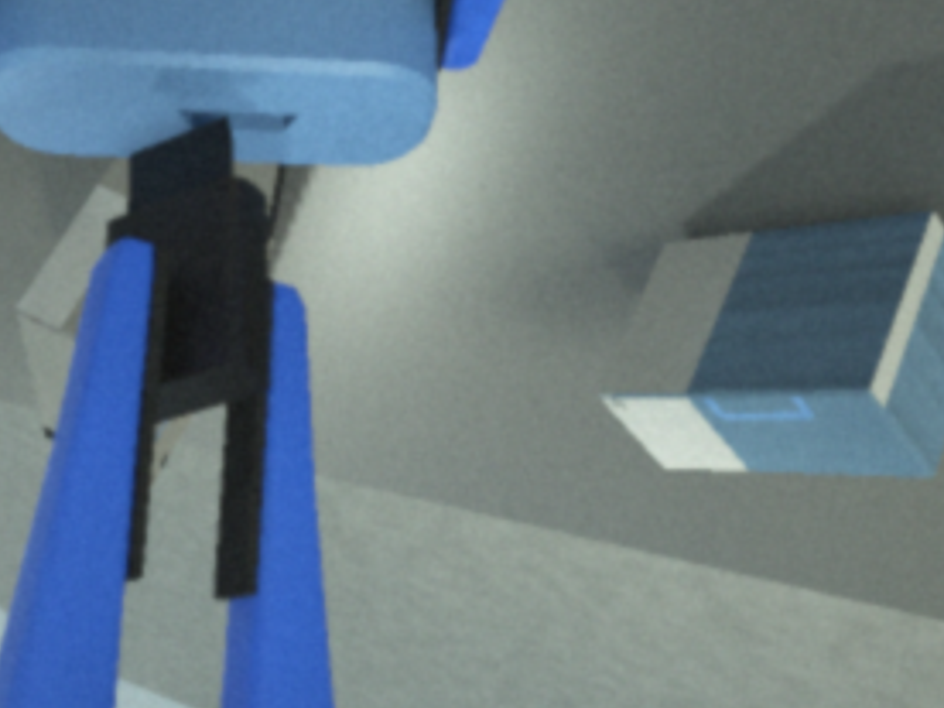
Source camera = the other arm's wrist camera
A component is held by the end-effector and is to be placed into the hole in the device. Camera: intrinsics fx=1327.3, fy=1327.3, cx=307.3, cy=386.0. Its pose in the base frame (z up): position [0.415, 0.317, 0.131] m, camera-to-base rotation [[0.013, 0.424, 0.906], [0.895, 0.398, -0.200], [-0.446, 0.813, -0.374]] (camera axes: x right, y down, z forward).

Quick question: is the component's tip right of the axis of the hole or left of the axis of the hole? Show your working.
Tip at [186, 141], hole at [238, 121]
Gap along the axis ≈ 2.7 mm
Pushed straight in, it lands at [187, 119]
Its miss has a component of 50.9 px left
Scale that way ≈ 9.79 px/mm
Offset = 50.9 / 9.79 = 5.2 mm
=> left
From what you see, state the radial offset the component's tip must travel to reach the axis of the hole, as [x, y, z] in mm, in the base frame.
[0.5, 4.6, -2.4]
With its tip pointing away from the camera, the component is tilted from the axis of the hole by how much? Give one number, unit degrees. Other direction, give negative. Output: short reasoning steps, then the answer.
If it were straight, the component would be seen about 58° from end-on
It's seen about 53° from end-on
Its back end leans 58 - 53 = 5° closer to the camera, so its tip points farther from the camera
=> 5
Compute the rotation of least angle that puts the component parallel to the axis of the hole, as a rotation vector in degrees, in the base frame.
[2, 5, -3]
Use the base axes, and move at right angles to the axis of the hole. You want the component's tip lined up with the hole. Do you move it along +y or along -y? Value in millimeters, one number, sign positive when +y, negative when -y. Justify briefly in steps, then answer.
Move right ≈ 5.2 mm, along [0.09, 0.89, -0.45]
Move farther from the camera ≈ 0.0 mm, along [0.99, -0.11, -0.02]
y: 5.2 × 0.89 + 0.0 × -0.11 = 4.6 mm
=> 4.6
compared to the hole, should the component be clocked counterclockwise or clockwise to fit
clockwise
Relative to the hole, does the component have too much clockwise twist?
No.
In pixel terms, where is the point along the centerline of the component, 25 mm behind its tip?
[183, 358]
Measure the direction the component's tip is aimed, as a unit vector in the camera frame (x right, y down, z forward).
[-0.03, -0.89, 0.45]
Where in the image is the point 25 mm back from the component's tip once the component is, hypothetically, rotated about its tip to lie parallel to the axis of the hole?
[179, 370]
